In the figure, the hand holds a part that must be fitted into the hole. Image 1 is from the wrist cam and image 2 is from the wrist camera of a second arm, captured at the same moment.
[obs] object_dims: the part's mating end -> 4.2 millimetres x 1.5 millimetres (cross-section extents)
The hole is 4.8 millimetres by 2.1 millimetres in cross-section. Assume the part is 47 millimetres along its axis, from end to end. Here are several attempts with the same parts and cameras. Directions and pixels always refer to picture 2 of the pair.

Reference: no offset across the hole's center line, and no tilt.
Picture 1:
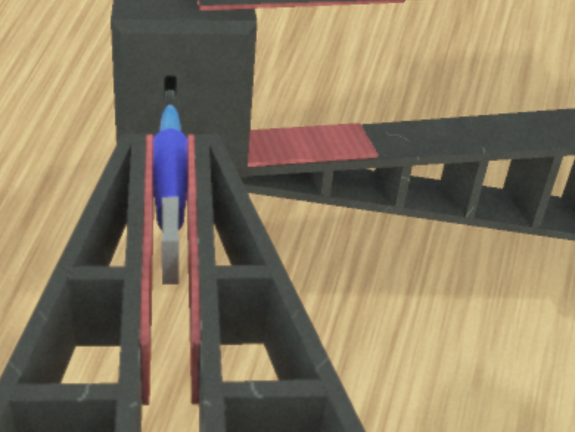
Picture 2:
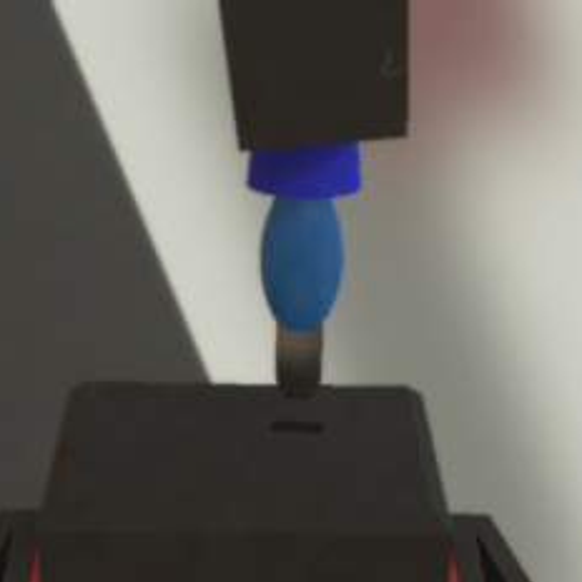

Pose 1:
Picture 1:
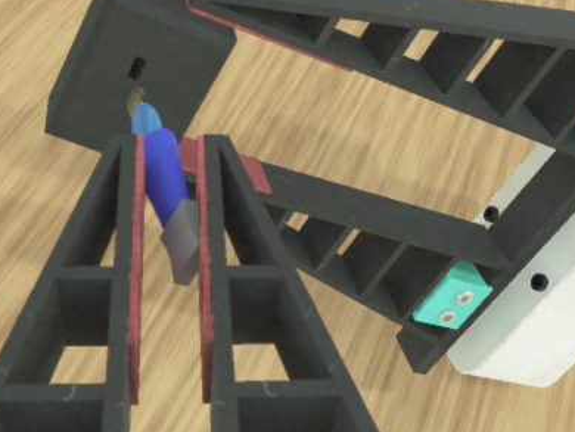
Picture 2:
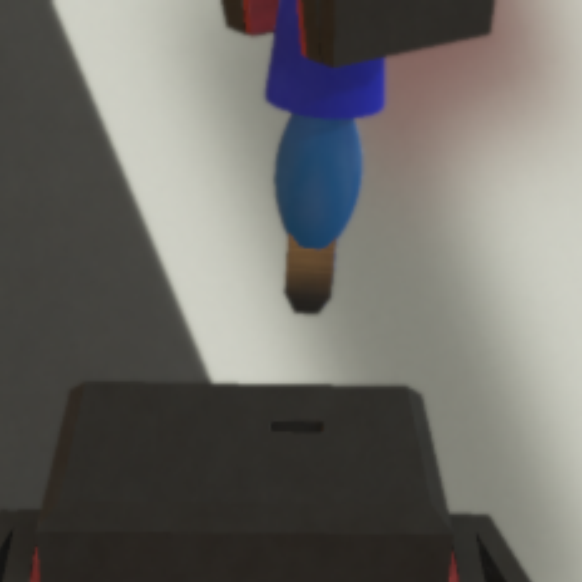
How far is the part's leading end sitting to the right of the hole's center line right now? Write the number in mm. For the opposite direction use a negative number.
1
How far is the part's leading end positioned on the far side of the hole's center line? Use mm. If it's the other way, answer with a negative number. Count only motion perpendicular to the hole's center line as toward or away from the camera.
1
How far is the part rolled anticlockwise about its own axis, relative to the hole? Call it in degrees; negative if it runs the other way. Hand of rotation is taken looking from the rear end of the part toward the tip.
-2
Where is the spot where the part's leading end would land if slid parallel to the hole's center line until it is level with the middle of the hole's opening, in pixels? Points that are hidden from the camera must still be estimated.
(303, 419)
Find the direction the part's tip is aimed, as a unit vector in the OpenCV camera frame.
[-0.08, 0.73, 0.68]

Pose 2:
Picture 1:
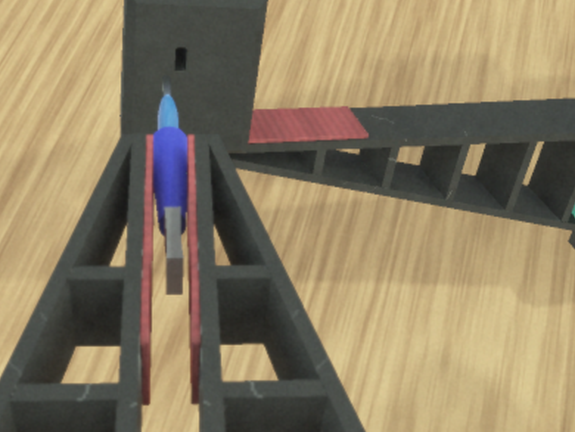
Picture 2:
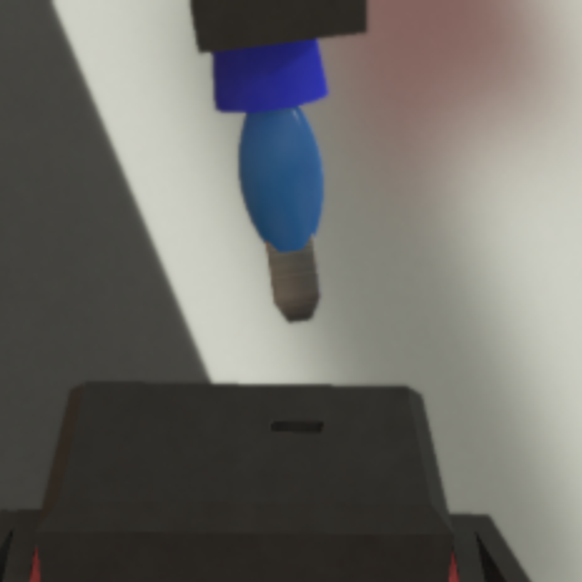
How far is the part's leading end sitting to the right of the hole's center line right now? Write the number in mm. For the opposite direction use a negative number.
0
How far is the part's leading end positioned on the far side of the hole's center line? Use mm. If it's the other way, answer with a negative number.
3
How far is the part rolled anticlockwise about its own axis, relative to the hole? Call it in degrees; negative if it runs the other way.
4
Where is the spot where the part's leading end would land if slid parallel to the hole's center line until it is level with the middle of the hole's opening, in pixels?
(297, 409)
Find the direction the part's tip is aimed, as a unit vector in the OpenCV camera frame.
[0.12, 0.83, 0.54]

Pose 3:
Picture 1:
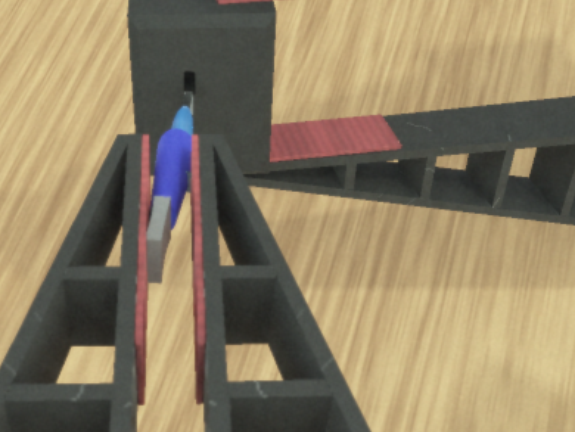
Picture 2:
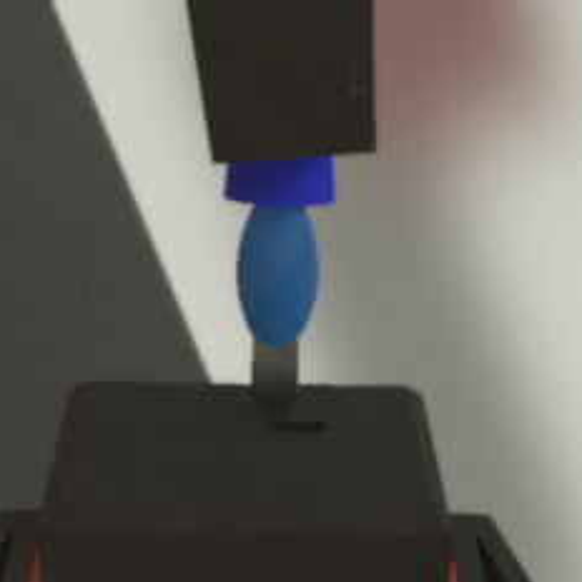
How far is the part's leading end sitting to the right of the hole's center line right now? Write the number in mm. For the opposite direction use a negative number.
-2
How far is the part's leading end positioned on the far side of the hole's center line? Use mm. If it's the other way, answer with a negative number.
0
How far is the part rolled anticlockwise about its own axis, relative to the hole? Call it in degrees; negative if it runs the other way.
-2
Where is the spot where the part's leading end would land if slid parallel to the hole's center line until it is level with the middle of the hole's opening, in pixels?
(273, 426)
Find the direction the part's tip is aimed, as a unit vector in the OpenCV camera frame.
[-0.04, 0.89, 0.45]

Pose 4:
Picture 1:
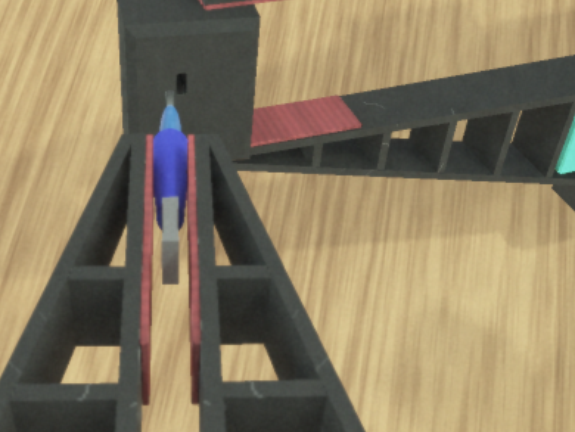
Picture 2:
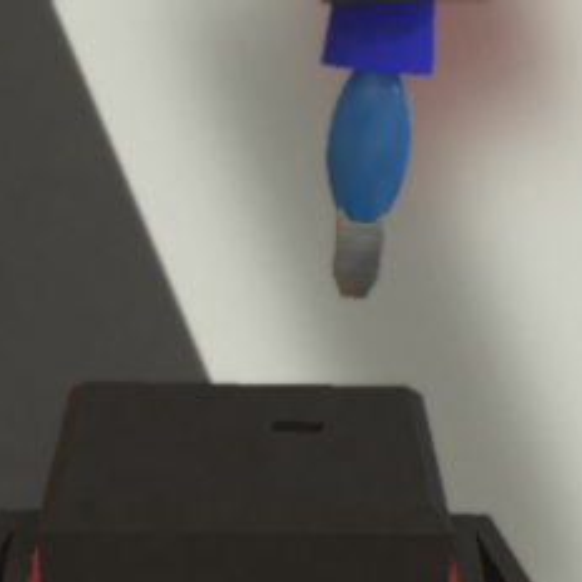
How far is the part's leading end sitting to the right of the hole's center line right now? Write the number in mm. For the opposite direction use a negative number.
5
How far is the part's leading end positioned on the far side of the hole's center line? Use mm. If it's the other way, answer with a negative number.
4
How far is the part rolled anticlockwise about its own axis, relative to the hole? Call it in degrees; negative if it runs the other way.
0
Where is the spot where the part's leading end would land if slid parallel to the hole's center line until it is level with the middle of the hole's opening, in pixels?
(347, 407)
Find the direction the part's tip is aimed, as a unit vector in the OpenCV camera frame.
[-0.09, 0.90, 0.42]
